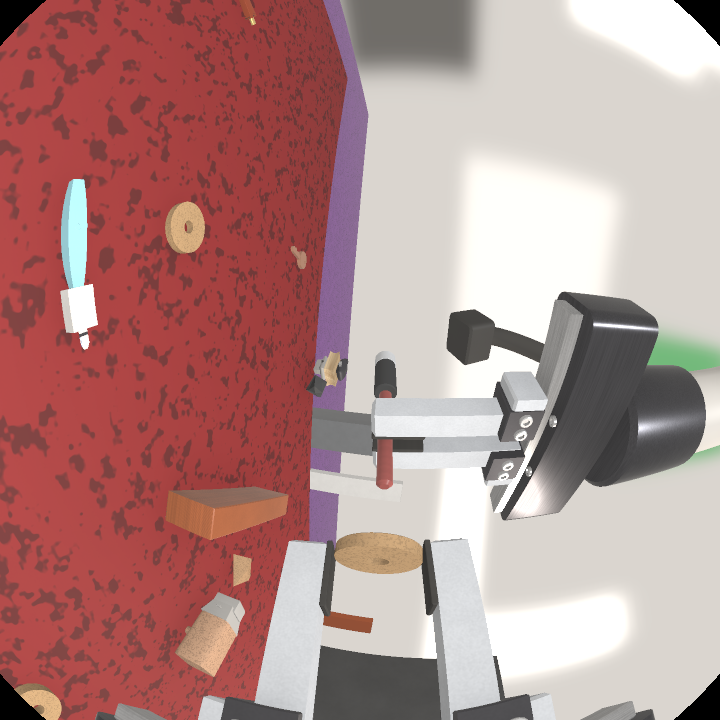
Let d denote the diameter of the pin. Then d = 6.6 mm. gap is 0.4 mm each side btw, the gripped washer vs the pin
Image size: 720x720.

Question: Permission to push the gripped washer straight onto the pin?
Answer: Not yet. Swing the gripped washer's tail end 3 degrees right, pivoting on its leading end. Move the gripped washer 0.0012 m right. Then slide it straight on.
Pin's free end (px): [384, 486]
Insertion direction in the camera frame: [0.07, -0.53, 0.85]
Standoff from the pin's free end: 0.0266 m
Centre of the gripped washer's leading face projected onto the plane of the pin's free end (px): [381, 486]
